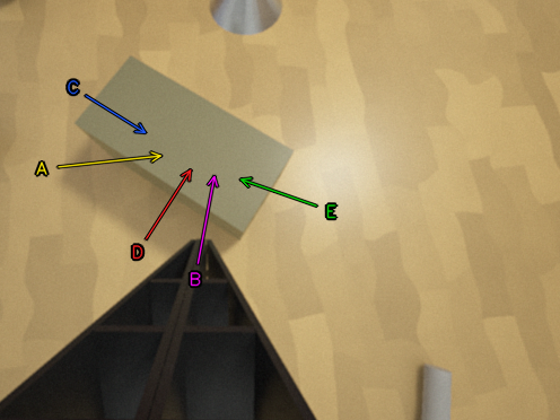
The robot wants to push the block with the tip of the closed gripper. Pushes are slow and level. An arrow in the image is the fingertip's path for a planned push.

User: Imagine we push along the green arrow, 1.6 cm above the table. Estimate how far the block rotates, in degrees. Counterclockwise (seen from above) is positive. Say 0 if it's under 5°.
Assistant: 0
